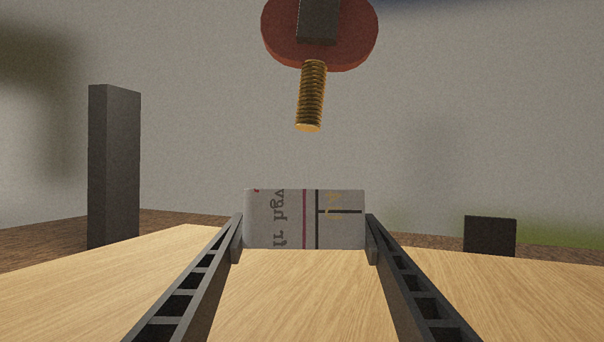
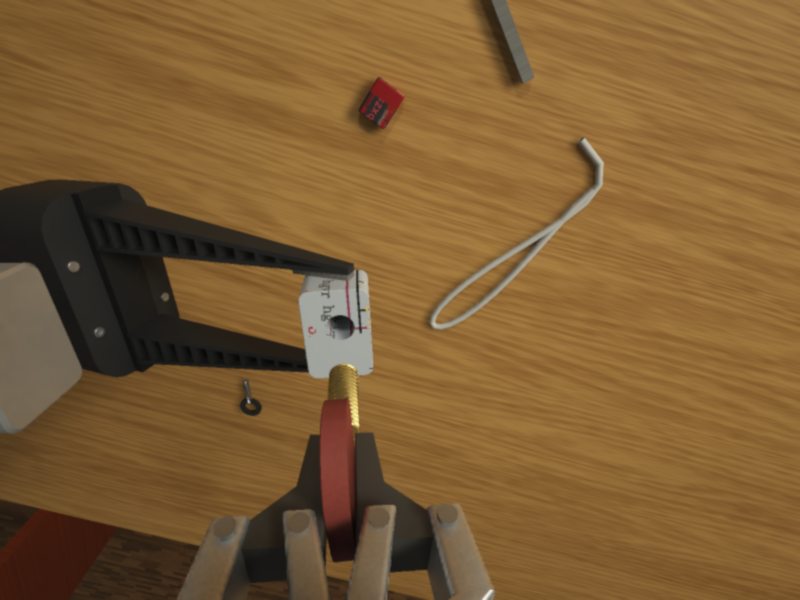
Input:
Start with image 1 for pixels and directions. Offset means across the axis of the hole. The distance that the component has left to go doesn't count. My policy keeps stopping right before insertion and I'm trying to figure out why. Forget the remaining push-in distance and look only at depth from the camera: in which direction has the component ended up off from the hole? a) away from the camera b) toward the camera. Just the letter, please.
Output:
a

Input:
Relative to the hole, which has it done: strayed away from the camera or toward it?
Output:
away

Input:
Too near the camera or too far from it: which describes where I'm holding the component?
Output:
Too far from it.

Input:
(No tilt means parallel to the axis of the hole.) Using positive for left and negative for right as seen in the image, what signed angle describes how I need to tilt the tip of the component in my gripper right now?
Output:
-6°

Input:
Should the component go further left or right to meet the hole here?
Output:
left

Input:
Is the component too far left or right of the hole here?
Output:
right
